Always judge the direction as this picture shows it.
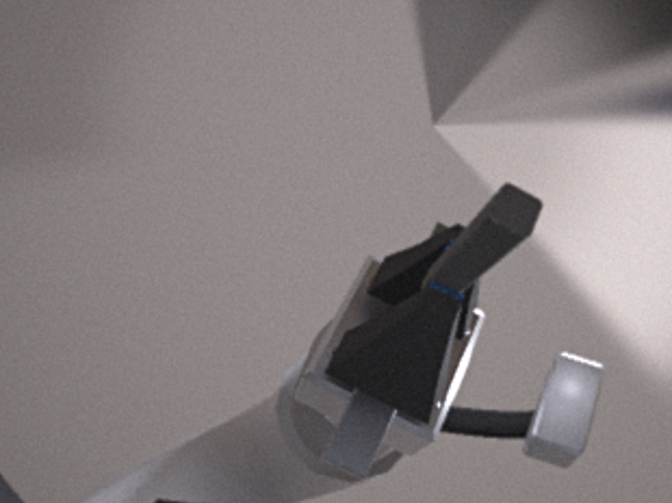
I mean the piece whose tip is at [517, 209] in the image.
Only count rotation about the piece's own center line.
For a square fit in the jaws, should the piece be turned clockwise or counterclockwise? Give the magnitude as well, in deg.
0°
